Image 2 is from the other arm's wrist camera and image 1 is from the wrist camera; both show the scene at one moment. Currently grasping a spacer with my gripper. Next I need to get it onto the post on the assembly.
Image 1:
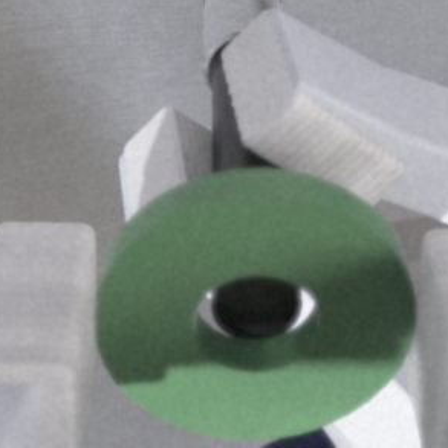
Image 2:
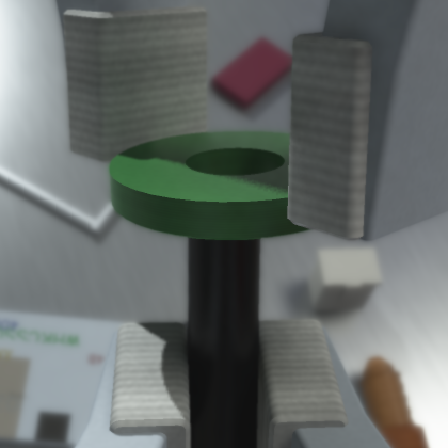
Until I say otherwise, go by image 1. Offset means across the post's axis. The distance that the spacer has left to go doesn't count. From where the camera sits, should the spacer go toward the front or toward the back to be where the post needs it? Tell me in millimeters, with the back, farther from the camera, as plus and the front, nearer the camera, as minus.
+2.1 mm

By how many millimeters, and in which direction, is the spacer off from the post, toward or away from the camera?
2.1 mm toward the camera

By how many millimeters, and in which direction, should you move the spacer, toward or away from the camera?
2.1 mm away from the camera

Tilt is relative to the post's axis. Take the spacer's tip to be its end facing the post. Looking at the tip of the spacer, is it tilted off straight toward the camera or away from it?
Toward

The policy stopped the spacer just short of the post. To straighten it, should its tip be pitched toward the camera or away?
Its tip should be pitched away from the camera.
